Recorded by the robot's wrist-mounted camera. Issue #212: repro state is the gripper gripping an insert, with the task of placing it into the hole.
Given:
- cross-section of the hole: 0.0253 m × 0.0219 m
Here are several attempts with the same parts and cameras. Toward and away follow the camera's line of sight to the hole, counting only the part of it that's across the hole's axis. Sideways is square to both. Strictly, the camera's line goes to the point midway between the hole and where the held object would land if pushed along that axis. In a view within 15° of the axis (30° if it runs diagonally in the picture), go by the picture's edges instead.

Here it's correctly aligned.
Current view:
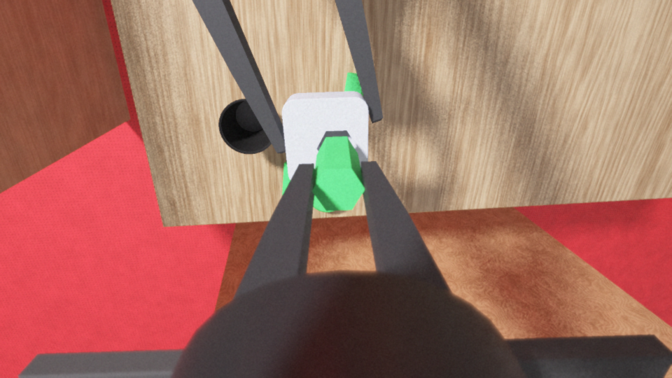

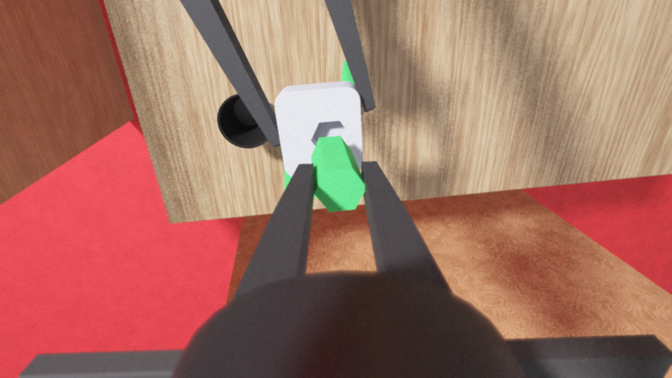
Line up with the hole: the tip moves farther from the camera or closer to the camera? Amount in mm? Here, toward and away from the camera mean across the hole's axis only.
Closer, 4.0 mm
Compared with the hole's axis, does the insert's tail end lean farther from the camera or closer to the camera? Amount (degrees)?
Closer, 1°

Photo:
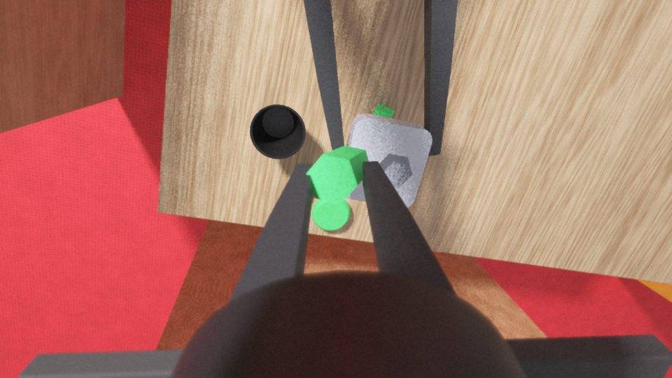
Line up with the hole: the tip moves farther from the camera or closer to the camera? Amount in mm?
Farther, 21.1 mm
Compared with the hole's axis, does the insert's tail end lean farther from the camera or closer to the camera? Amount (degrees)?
Closer, 15°
